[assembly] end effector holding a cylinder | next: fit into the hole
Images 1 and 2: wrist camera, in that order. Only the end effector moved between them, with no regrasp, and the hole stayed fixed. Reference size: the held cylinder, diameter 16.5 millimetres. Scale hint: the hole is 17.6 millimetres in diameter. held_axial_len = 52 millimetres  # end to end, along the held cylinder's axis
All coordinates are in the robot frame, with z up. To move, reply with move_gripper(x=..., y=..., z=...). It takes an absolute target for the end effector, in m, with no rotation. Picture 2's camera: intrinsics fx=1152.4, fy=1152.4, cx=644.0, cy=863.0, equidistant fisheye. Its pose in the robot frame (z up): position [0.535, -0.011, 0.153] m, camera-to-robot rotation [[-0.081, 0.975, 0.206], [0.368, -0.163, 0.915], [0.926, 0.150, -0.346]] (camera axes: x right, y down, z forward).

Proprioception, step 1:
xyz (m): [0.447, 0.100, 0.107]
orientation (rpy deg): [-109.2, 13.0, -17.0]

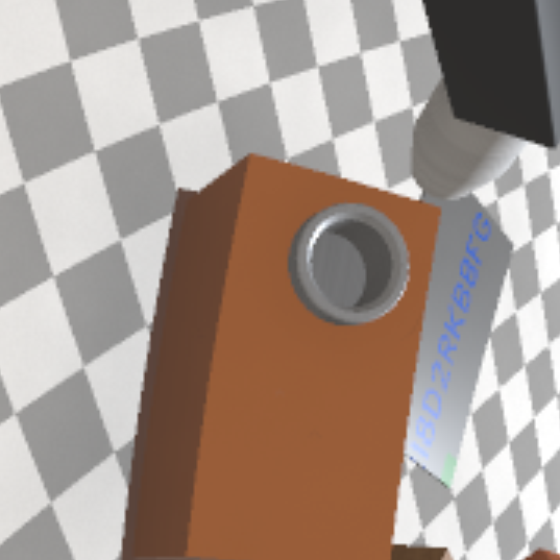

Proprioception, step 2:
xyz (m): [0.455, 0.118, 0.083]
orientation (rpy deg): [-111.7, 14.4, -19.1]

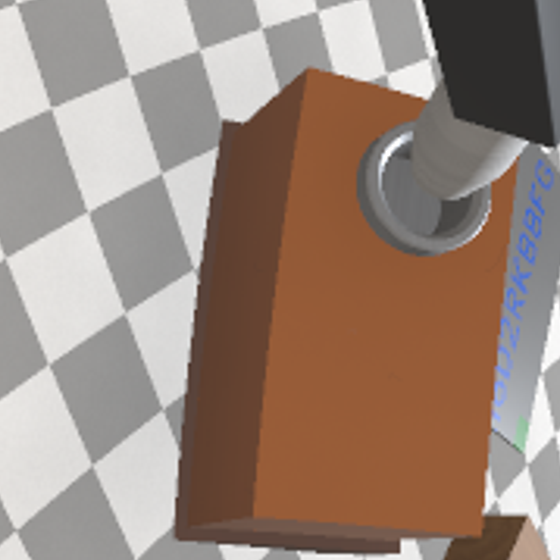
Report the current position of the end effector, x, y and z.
[0.455, 0.118, 0.083]
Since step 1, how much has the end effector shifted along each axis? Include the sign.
[0.008, 0.018, -0.024]
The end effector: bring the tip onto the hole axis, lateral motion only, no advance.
move_gripper(x=0.455, y=0.119, z=0.084)
